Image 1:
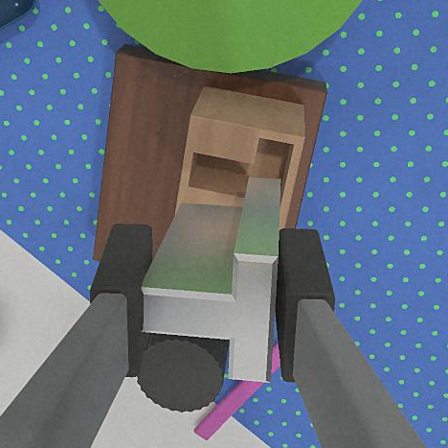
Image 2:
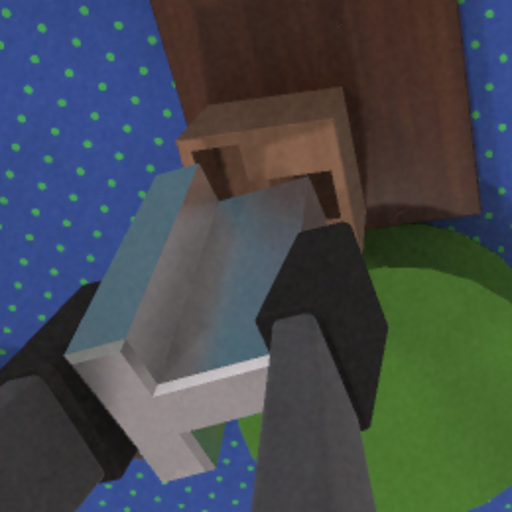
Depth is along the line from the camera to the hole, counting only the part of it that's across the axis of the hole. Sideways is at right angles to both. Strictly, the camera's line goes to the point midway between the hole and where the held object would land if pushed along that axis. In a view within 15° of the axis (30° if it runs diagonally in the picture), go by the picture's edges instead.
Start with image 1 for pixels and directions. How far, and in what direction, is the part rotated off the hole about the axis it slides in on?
8 degrees counterclockwise

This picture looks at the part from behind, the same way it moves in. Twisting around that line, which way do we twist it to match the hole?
Clockwise.

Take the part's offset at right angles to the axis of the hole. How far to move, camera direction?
5.8 mm toward the camera.

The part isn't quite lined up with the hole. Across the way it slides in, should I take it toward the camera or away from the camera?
toward

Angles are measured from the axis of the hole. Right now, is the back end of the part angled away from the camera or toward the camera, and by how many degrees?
Toward the camera, 8 degrees

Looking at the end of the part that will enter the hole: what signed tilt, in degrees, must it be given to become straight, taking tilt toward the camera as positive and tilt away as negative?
8°
